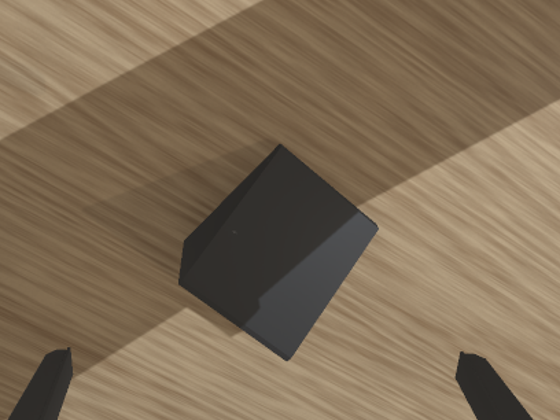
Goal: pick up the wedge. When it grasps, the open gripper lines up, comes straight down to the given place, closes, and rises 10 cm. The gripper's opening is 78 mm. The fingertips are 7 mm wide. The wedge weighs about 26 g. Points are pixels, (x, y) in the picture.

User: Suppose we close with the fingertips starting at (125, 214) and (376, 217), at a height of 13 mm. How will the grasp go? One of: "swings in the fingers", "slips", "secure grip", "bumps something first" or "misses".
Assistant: slips
